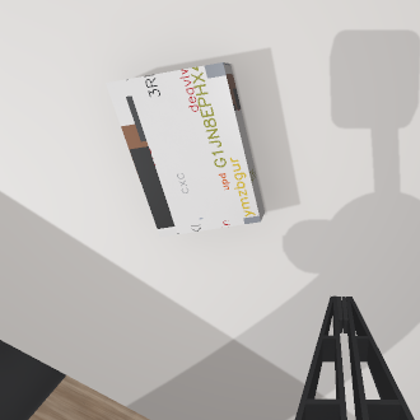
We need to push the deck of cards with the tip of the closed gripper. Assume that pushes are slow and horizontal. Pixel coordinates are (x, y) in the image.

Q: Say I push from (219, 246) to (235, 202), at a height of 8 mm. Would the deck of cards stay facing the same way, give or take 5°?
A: No.
